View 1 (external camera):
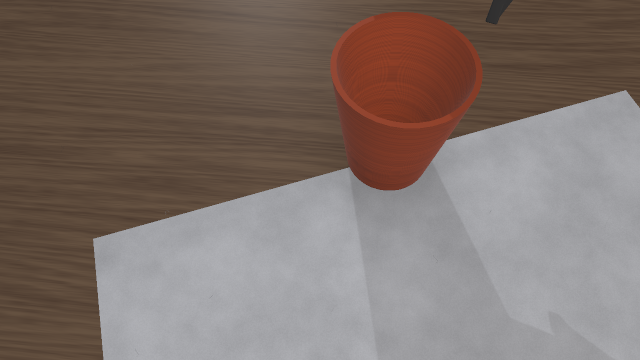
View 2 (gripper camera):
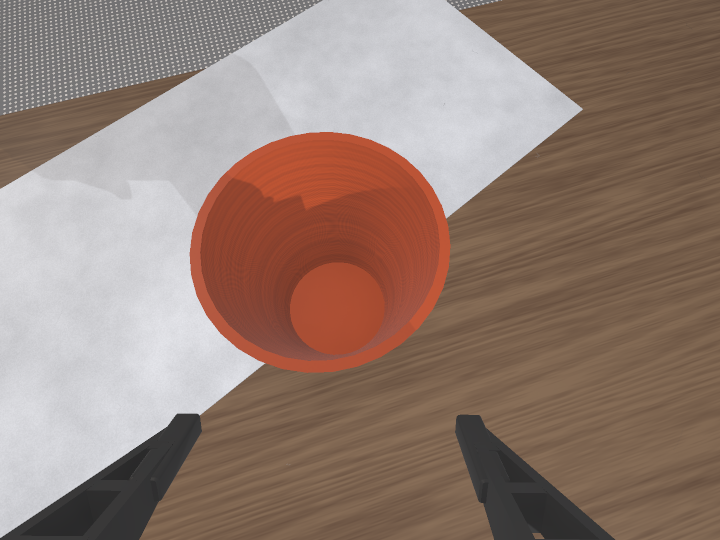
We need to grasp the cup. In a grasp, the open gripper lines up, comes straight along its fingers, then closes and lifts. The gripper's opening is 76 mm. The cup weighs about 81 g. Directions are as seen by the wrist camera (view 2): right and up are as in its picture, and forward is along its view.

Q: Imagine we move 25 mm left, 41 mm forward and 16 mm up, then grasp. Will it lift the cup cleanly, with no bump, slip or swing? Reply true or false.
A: false

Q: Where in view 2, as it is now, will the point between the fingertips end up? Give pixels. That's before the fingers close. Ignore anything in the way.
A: (274, 343)

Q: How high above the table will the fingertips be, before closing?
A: 62 mm

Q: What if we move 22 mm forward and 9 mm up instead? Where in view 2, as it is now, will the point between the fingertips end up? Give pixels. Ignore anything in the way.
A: (333, 374)

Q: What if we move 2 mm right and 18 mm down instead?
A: (335, 484)
